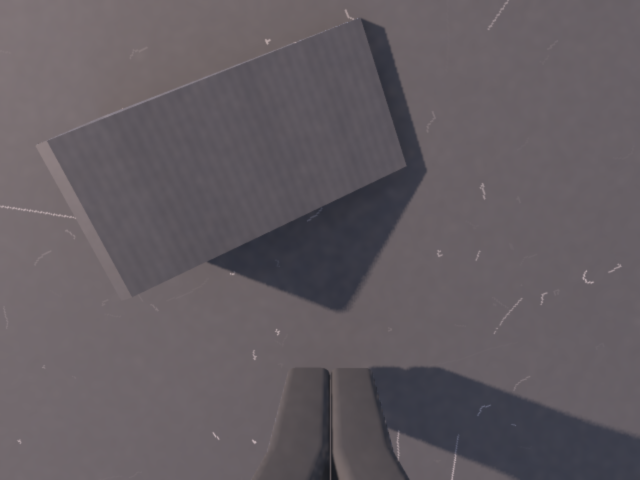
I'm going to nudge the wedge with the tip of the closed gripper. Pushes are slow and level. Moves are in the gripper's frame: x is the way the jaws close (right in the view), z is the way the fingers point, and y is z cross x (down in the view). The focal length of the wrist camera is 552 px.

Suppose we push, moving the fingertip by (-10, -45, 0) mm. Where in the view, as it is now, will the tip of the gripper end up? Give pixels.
(274, 193)

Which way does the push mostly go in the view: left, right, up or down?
up

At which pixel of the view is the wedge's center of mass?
(211, 162)

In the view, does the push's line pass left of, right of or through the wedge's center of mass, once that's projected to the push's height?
Right of it

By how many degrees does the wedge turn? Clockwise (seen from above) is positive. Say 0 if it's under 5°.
-17
